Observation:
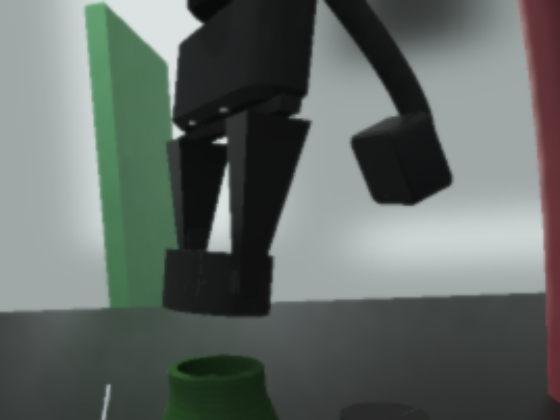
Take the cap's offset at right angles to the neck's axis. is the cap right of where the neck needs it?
yes
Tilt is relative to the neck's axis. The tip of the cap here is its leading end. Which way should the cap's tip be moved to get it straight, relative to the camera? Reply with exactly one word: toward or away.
away
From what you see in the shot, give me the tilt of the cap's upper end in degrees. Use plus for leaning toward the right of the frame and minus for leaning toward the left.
8°
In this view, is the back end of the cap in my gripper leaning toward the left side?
No
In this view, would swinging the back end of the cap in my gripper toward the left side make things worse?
No
